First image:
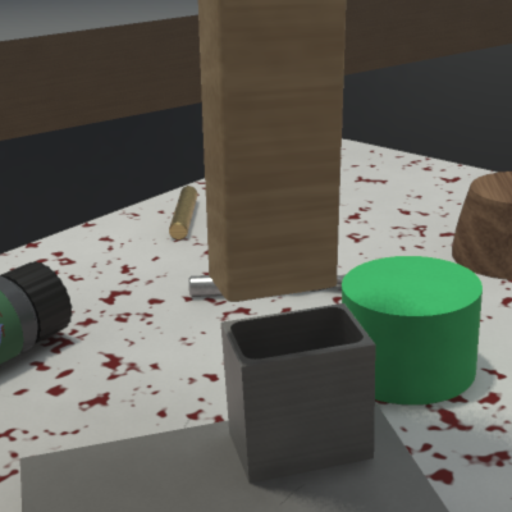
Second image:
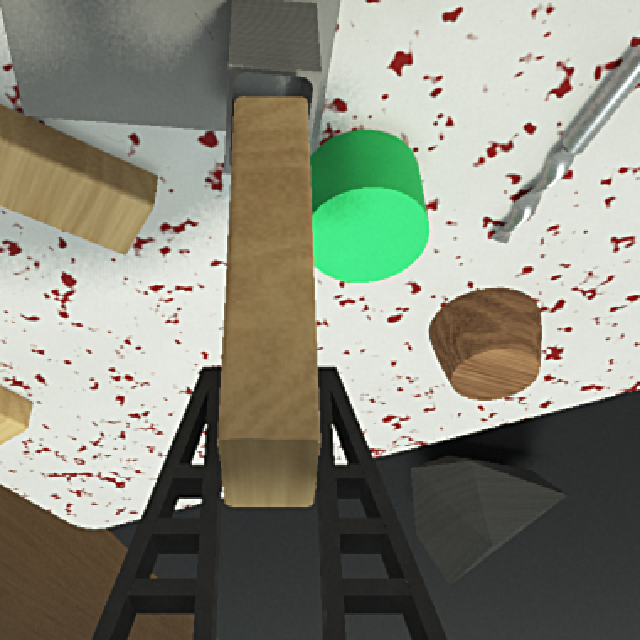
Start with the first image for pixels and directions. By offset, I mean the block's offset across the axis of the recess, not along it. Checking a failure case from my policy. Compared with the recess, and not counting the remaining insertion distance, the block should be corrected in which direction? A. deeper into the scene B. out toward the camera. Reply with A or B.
A
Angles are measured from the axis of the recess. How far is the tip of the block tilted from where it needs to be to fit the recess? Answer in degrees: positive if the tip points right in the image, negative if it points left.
-2°
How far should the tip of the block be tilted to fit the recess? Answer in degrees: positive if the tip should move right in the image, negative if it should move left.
+2°
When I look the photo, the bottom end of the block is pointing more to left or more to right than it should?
left
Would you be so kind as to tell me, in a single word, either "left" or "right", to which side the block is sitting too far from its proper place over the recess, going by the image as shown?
left
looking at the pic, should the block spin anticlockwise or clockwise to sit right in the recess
clockwise
